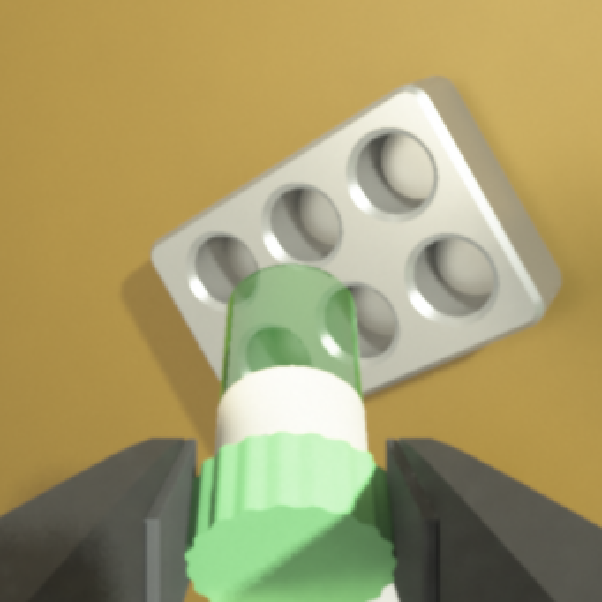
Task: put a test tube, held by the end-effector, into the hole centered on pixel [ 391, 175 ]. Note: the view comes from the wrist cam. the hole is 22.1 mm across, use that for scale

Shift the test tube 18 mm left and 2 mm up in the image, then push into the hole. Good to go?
Not yet. Tilt the test tube's rear end 25 deg left and 22 deg up in the image, pivoting on its tip. Then make that move, and slide it straight in.
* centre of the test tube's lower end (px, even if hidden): [291, 308]
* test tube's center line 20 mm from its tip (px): [291, 400]
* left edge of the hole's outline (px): [353, 171]
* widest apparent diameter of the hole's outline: 83 px
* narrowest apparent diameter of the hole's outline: 76 px
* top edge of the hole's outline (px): [392, 134]
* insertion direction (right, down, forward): [0.45, -0.26, 0.85]
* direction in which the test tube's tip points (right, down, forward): [0.00, -0.62, 0.78]
